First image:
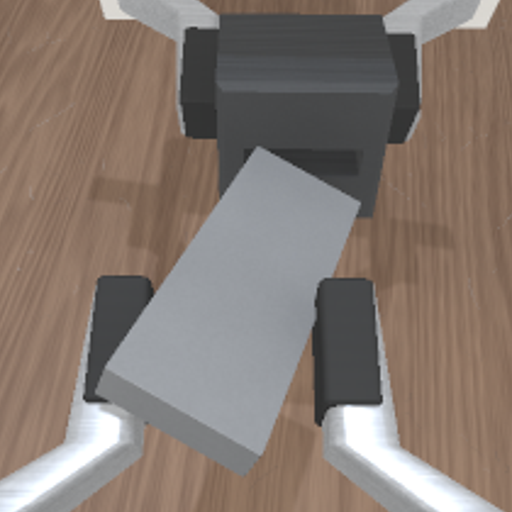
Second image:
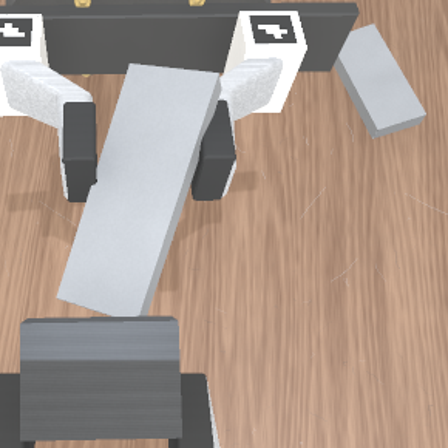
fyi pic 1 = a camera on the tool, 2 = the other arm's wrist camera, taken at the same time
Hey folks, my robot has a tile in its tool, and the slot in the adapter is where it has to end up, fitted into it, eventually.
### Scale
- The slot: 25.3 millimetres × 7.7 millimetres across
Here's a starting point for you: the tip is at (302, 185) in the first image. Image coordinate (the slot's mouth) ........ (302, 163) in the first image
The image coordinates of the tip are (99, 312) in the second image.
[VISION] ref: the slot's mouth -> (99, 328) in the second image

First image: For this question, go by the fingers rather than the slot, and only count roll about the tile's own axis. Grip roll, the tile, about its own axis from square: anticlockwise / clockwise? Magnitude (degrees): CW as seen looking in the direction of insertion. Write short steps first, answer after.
Across its tip, its midline runs from (251, 157) to (353, 213)
Square in the fingers, that would run from (247, 175) to (359, 196)
So it's rolled about 22° clockwise
Answer: 22° clockwise

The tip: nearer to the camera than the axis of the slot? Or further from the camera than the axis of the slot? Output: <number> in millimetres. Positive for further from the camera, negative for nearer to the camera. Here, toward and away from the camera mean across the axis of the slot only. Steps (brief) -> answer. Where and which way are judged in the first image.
The first image: tip at (302, 185), slot at (302, 163)
The second image: tip at (99, 312), slot at (99, 328)
Let g be the gap along the axis, d the offset away from the first image's camera, and s the offset to the right in the first image
s ≈ -0.3 mm
In the first image it looks 4.7 mm out along the axis: 0.65 g + 0.76 d = 4.7
In the second image it looks 4.3 mm out along the axis: 0.99 g - 0.14 d + 0.02 s = 4.3
Solving: g = 4.7 mm, d = 2.2 mm
Answer: 2.2

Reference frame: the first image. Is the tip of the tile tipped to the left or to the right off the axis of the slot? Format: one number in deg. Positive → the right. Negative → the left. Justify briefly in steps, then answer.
Tip at (302, 185)
50 mm back along its center line: (216, 346)
If it were straight, that would be at (317, 394)
The difference has a component of 94.7 px to the left
At about 6.26 px/mm, that's 94.7 / 6.26 = 15.1 mm
Its rear end leans asin(15.1 / 50) = 18° that way, so its tip points to the right
Answer: 18

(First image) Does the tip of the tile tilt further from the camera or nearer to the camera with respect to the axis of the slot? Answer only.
Further

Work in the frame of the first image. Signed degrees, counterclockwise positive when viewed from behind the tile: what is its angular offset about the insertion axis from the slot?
-20
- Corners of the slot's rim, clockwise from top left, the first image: (243, 148), (363, 149), (359, 177), (243, 176)
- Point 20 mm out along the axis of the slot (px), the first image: (307, 230)
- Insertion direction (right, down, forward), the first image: [0.01, -0.73, 0.69]
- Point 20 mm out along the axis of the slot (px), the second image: (98, 255)
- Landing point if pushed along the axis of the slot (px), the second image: (99, 329)
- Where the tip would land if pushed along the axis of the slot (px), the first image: (301, 171)
